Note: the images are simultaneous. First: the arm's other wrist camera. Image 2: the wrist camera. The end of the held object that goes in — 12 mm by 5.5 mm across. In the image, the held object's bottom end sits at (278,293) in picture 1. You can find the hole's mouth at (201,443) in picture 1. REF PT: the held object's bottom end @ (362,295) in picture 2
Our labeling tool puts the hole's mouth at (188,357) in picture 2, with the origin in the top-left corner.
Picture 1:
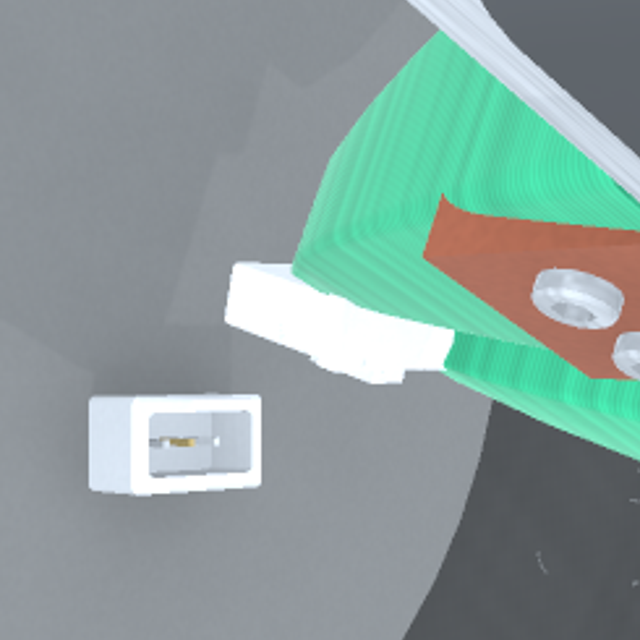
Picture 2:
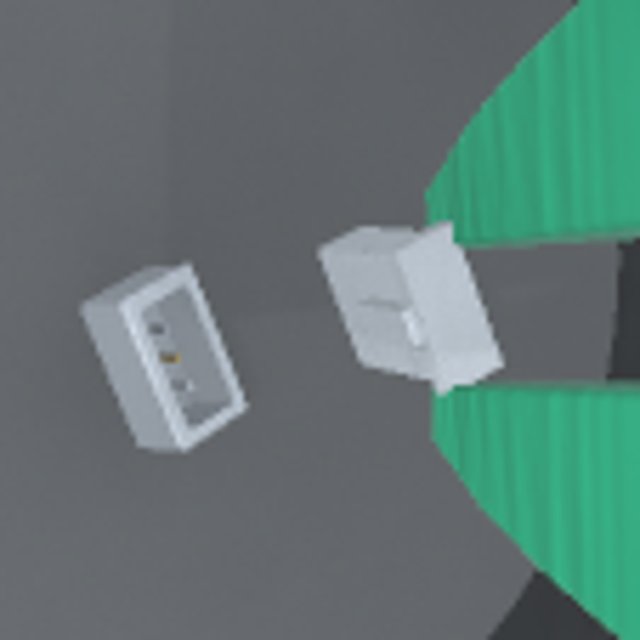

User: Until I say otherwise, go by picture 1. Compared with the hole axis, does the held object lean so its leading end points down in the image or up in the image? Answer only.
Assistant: up
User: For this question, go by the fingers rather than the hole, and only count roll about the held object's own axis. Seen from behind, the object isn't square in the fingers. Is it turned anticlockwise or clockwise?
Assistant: anticlockwise
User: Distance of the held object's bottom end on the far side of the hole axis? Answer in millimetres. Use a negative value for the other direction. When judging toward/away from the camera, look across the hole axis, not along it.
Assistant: +0.4
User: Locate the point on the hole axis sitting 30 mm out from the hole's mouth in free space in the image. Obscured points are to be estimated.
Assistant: (437,456)
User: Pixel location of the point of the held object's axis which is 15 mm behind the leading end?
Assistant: (395,334)
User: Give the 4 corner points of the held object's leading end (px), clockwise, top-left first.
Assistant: (231,261), (332,265), (322,323), (221,323)
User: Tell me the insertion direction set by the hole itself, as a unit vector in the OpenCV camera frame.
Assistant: [-0.69, 0.01, 0.72]
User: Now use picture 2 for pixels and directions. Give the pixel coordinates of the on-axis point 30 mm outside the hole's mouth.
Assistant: (414,354)
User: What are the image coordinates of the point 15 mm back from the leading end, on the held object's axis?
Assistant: (448,309)
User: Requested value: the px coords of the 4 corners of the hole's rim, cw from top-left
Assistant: (139,310), (186,283), (234,402), (189,431)
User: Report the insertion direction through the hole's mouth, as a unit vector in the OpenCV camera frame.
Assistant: [-0.69, 0.01, 0.72]
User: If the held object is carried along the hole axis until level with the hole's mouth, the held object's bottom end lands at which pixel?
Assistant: (292,299)
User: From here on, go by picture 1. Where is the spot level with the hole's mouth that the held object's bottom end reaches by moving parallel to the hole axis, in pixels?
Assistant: (206,296)
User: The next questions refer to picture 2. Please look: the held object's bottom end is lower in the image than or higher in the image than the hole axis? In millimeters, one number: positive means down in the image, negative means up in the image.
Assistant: -5.2
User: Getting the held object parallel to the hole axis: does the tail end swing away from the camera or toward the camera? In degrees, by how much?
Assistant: away, 13°
